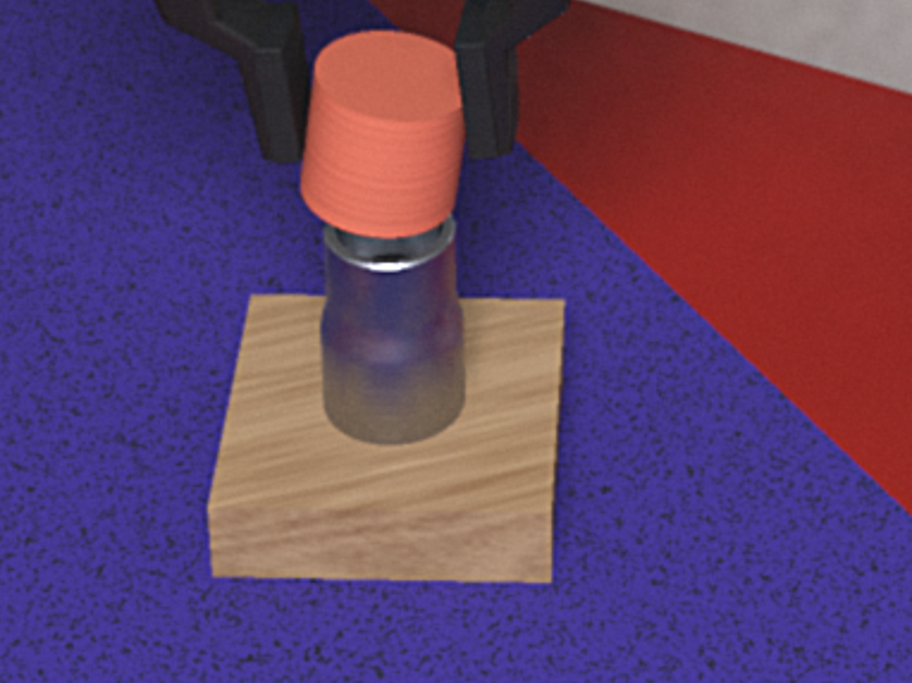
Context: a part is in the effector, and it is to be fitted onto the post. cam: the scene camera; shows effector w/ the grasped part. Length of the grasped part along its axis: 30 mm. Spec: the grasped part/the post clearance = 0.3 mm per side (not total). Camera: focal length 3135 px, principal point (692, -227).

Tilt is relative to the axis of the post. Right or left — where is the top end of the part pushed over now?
It is pushed over to the right.
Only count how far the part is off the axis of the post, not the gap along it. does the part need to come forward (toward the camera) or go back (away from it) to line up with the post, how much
back, 12 mm
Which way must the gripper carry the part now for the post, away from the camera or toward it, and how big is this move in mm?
Away from the camera, 12 mm.
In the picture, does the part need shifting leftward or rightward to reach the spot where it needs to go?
It needs shifting rightward.
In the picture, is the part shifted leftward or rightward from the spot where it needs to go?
It's shifted leftward.
